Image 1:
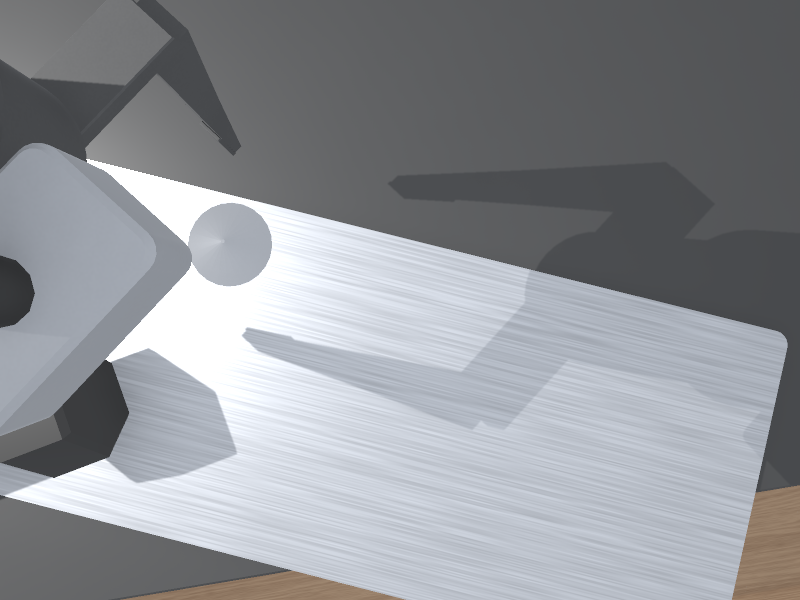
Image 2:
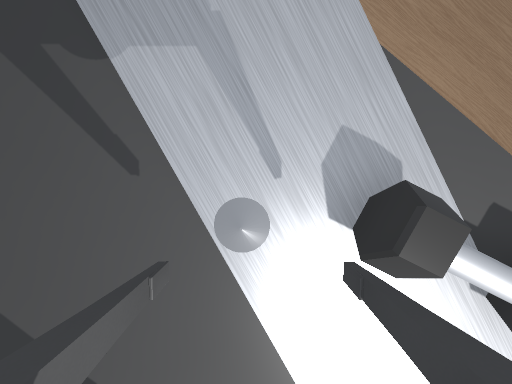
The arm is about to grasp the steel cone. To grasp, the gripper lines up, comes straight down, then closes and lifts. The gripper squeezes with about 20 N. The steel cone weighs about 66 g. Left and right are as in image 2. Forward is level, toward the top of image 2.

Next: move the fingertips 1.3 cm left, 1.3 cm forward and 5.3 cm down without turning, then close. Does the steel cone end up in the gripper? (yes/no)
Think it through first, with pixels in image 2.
Open fingertips: [180, 226] and [302, 226]
Their height above the table: 0.8 cm
Way in: clear.
The fingers overlap it by 0.4 cm from their tips.
They meet a corner or a slope.
That's too steep for friction to hold.
Answer: no
